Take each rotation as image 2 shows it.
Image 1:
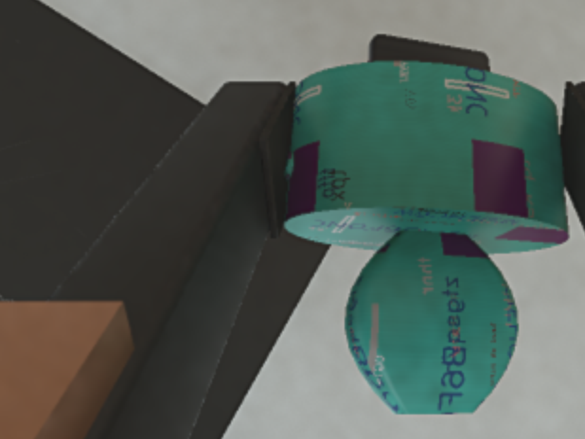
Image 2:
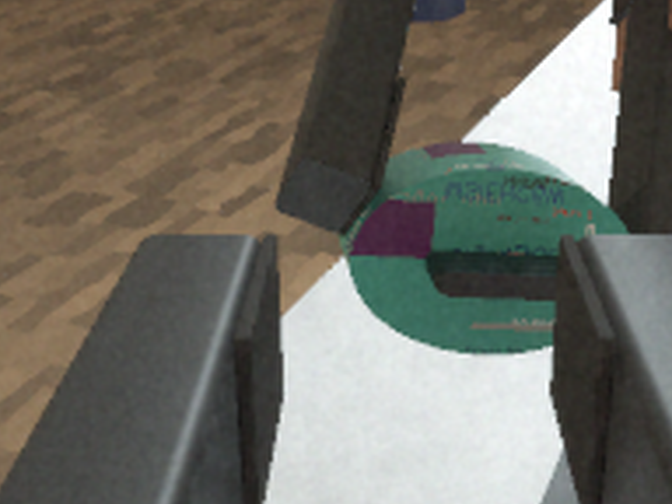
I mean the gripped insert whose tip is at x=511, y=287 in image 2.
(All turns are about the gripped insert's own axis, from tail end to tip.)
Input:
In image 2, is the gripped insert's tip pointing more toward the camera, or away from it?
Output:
toward
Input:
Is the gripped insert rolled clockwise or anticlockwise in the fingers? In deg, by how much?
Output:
anticlockwise, 19 degrees
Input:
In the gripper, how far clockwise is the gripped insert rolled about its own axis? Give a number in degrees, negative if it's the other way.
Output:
-19
